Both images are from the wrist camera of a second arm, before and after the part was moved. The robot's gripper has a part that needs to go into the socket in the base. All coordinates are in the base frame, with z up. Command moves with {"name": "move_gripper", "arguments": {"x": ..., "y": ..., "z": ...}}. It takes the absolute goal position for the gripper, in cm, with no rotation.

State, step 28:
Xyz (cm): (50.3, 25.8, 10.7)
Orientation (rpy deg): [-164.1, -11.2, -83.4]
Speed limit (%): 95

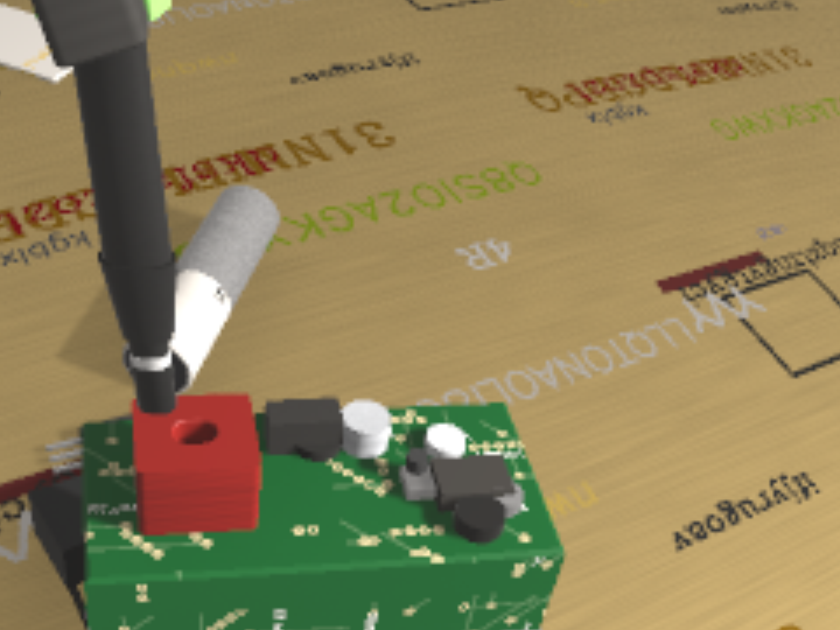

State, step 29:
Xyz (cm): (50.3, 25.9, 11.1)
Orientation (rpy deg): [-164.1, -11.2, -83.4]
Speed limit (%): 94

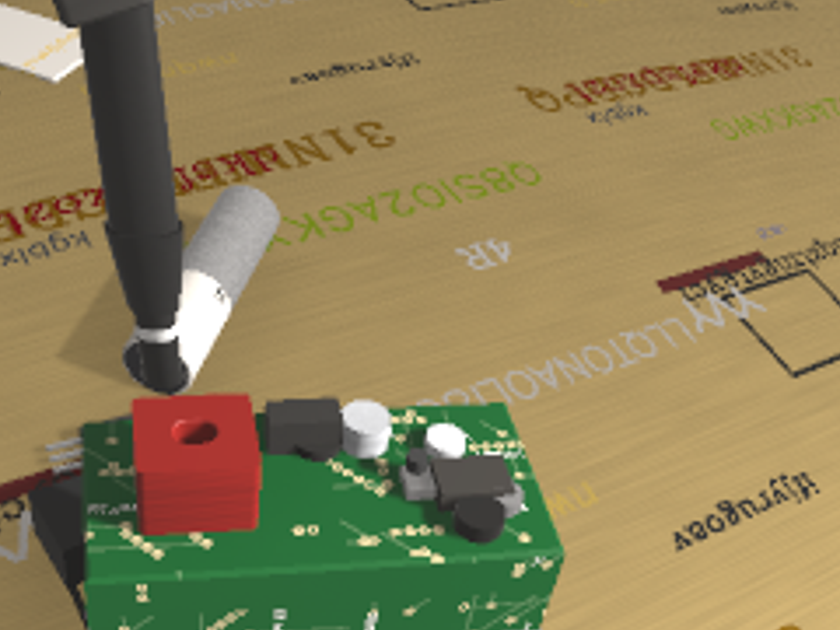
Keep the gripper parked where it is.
{"name": "move_gripper", "arguments": {"x": 50.3, "y": 25.9, "z": 11.1}}
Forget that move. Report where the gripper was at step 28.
(50.3, 25.8, 10.7)
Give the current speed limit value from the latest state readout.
94%
